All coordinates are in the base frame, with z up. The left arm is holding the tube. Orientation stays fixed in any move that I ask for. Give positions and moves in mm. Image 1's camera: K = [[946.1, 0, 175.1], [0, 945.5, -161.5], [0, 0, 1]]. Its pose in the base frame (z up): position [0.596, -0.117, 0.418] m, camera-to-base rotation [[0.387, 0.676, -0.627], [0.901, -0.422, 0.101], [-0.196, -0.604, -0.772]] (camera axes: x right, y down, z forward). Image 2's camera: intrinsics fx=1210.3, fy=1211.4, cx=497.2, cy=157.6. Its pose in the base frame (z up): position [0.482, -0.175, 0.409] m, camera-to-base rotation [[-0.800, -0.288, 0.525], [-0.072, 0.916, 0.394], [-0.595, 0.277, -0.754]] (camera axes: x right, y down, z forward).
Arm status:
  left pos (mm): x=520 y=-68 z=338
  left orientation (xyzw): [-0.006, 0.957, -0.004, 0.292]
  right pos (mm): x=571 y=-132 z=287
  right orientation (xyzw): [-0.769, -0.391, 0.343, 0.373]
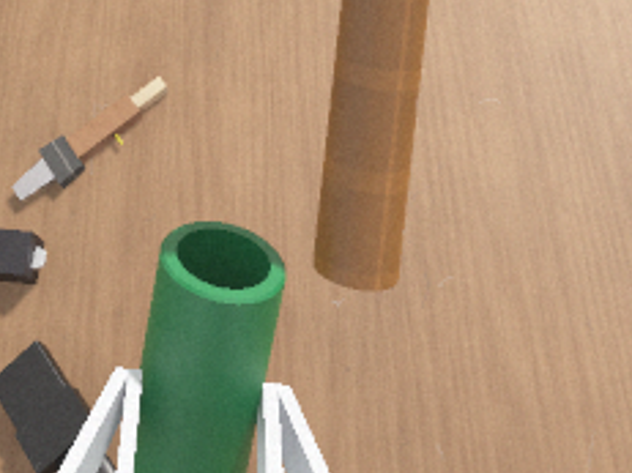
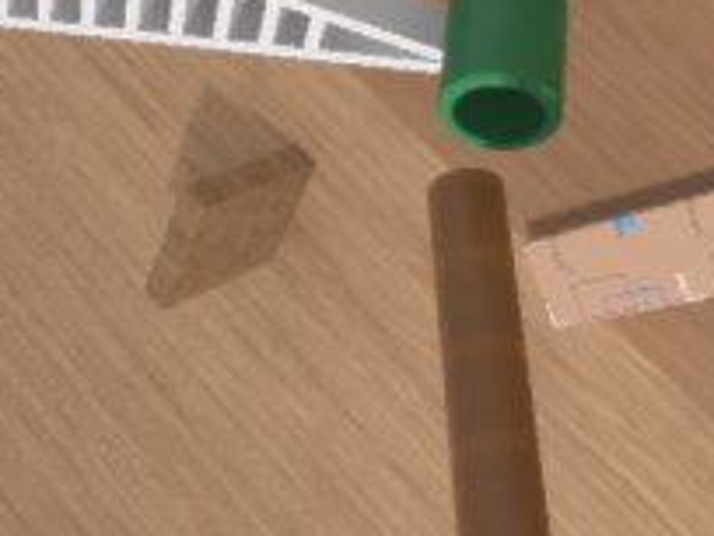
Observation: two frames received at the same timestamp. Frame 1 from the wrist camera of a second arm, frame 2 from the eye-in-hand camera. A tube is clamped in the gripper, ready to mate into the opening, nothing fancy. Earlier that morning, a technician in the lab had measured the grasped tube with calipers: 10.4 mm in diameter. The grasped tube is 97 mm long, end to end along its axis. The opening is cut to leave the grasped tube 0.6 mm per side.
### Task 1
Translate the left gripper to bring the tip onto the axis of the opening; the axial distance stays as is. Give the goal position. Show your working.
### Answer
Now at x=520 y=-68 z=338
Move by x=-8 y=-13 z=5
x: 520 - 8 = 512
y: -68 - 13 = -81
z: 338 + 5 = 343
Final answer: x=512 y=-81 z=343

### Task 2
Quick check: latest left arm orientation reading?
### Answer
[-0.006, 0.957, -0.004, 0.292]

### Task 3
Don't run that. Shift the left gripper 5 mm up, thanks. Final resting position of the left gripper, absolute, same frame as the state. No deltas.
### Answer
x=520 y=-68 z=343
